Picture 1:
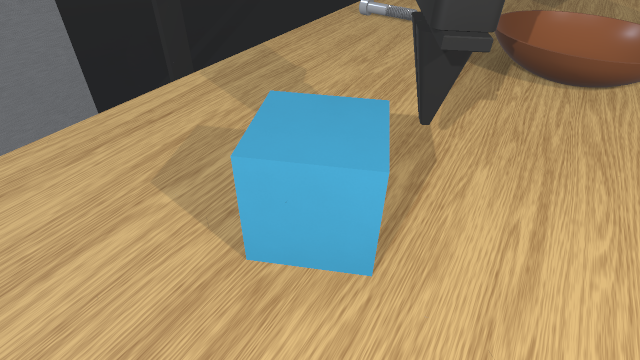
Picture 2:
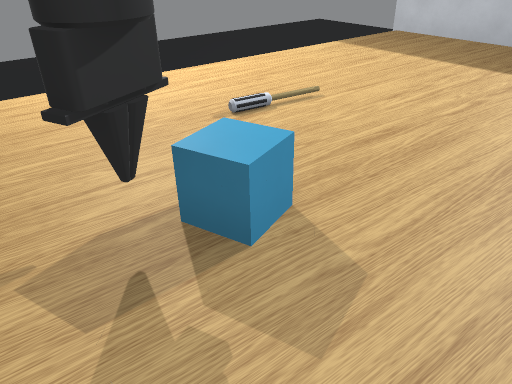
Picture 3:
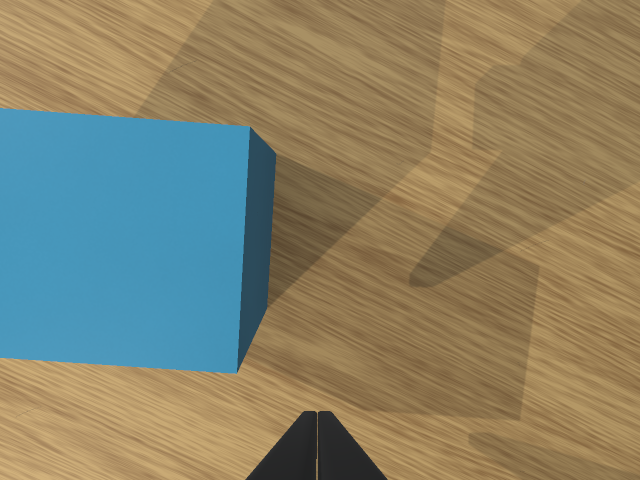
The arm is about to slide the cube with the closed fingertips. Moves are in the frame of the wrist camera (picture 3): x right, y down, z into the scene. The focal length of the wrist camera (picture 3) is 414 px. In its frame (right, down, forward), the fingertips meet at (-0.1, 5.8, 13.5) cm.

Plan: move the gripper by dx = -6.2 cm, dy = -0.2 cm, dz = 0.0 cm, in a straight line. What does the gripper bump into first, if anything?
Nothing

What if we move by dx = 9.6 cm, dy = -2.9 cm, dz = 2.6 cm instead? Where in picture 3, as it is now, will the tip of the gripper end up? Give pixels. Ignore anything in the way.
(563, 315)

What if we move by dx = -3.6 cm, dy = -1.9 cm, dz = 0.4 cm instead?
(210, 356)

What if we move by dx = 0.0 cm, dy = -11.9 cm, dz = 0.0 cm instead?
(317, 54)

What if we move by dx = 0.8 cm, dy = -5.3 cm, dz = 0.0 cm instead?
(341, 256)

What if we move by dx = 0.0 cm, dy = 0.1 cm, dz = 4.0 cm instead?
(317, 380)
